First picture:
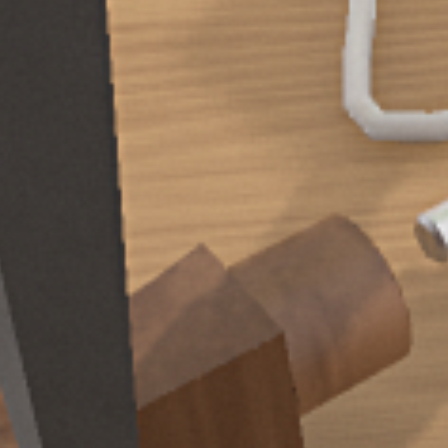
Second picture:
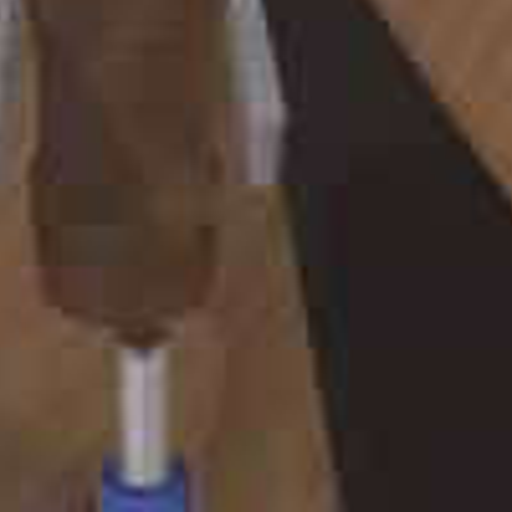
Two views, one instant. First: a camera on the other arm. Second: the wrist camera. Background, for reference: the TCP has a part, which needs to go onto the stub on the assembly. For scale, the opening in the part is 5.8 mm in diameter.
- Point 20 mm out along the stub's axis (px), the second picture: (143, 170)
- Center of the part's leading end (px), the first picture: (368, 286)
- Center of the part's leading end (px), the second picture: (125, 275)
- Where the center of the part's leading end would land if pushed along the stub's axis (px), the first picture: (435, 250)

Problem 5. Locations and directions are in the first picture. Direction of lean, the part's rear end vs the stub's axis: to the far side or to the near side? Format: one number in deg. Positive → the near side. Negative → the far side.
+0.4

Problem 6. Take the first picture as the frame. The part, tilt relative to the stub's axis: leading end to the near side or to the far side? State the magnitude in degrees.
0.4° to the far side

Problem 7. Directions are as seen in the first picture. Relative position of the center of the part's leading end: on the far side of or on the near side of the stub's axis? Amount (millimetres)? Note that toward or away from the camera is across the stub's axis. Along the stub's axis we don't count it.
1 mm to the near side

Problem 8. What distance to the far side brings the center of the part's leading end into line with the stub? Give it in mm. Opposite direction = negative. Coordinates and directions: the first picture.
+1
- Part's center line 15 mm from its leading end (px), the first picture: (228, 360)
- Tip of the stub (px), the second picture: (143, 335)
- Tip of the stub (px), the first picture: (426, 241)
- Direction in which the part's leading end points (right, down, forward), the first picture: [0.80, -0.39, 0.47]
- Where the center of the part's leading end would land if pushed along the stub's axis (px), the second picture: (126, 335)

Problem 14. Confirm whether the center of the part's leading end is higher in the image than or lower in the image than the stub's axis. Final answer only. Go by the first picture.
Lower

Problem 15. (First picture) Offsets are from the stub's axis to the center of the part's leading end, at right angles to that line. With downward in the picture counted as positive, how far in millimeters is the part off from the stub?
+1 mm
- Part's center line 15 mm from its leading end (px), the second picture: (124, 144)
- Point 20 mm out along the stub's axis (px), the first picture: (247, 337)
